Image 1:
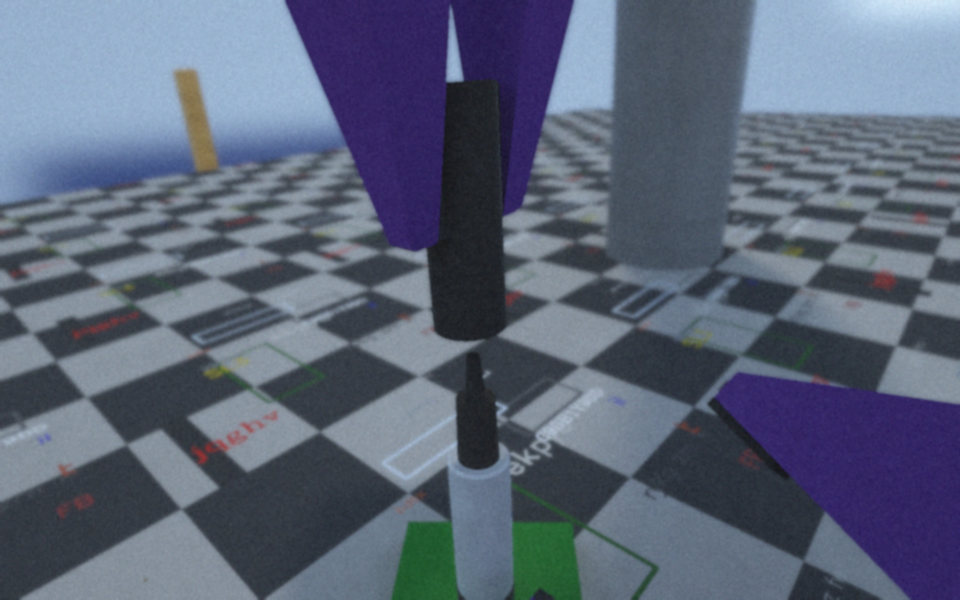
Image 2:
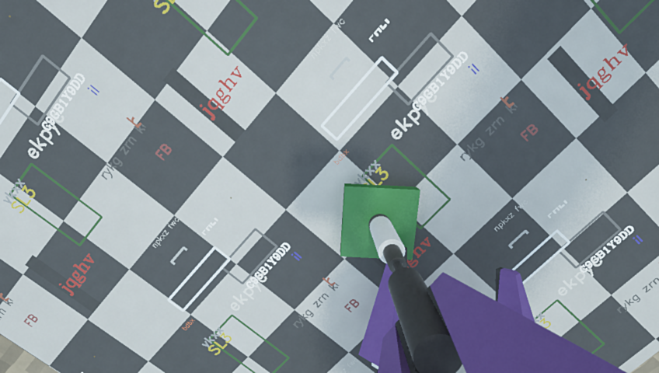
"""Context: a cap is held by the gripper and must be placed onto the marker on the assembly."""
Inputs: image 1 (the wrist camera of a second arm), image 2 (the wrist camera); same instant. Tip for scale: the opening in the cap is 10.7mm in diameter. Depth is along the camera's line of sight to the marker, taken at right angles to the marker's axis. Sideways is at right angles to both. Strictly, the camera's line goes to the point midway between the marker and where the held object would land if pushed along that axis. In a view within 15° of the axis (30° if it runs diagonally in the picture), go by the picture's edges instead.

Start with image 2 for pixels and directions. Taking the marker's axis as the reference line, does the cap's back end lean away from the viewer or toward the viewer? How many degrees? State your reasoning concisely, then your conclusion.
If it were straight, the cap would be seen about 32° from end-on
It's seen about 29° from end-on
Its back end leans 32 - 29 = 3° toward the viewer, so its leading end points away from the viewer
So: 3° toward
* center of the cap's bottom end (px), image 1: (470, 326)
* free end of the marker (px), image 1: (473, 355)
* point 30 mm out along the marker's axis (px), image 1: (465, 206)
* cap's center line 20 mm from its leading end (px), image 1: (463, 225)
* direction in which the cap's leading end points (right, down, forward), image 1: [0.06, 0.93, 0.35]
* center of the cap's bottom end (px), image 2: (405, 283)
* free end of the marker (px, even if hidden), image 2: (402, 276)
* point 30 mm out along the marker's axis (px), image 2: (421, 319)
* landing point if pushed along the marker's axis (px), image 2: (401, 275)
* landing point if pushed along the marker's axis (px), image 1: (472, 354)
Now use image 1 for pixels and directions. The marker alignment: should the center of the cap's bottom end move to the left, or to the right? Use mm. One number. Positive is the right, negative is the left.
0.2
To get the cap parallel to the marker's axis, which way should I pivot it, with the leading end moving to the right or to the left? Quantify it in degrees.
1° left
